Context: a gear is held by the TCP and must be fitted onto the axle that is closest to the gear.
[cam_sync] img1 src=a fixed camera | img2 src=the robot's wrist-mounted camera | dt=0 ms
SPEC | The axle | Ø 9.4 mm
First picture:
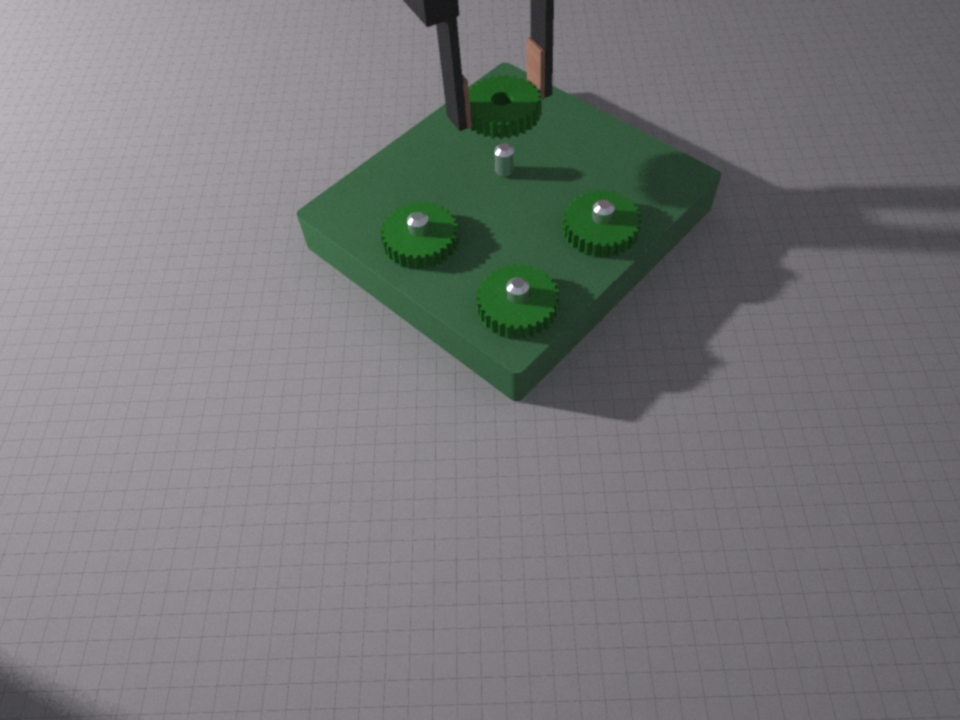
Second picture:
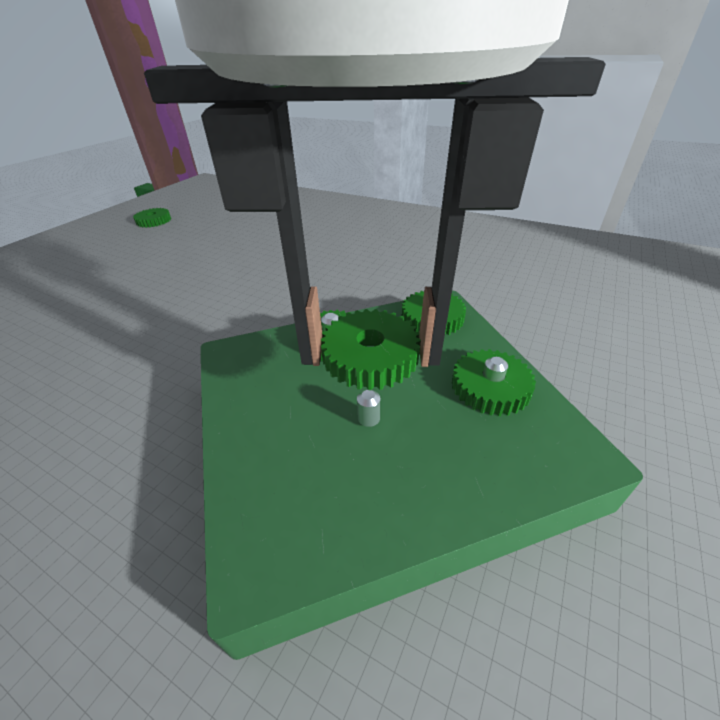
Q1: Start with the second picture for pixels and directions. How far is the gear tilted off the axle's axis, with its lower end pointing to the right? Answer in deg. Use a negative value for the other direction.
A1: -1
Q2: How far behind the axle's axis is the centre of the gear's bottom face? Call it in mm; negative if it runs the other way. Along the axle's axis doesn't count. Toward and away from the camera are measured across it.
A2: 0.7
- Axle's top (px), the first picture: (504, 147)
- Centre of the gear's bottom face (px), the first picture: (502, 113)
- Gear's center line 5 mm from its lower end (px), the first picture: (502, 104)
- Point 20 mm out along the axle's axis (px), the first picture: (503, 112)
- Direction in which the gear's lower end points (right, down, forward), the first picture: [0.06, 0.57, 0.82]
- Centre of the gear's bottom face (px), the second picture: (370, 355)
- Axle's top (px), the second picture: (368, 394)
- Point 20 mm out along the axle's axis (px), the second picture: (367, 356)
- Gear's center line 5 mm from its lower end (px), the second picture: (370, 344)
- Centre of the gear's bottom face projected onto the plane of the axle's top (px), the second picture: (371, 393)
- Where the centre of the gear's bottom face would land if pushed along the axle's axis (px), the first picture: (503, 148)
